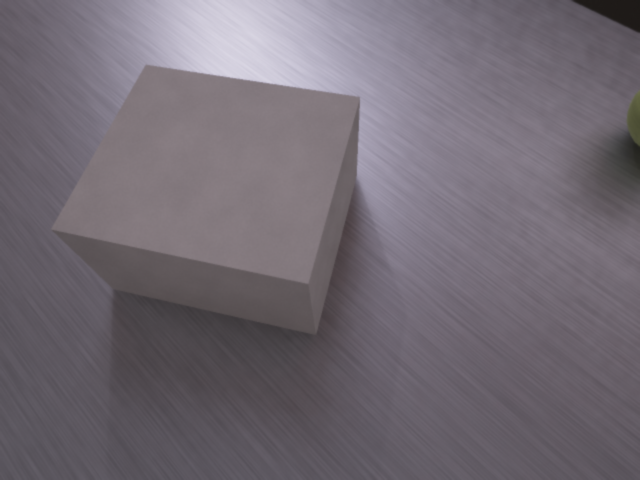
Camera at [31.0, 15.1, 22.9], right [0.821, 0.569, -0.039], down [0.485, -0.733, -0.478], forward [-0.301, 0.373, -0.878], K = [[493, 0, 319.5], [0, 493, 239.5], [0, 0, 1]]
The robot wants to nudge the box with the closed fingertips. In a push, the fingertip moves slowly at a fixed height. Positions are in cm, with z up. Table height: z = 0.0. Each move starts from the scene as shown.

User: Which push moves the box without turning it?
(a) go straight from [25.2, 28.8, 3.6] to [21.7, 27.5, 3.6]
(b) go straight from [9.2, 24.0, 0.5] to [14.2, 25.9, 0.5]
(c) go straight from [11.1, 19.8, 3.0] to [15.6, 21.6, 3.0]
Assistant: (c)

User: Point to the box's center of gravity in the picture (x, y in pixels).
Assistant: [229, 198]

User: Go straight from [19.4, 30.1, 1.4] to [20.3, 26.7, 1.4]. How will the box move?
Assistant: It slides, and turns clockwise by about 10° (seen from above).

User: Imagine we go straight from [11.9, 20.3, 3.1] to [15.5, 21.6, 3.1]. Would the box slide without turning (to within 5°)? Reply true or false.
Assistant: true

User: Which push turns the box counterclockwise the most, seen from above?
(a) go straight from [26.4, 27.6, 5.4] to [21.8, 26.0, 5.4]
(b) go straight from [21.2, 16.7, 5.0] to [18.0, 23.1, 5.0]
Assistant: (a)
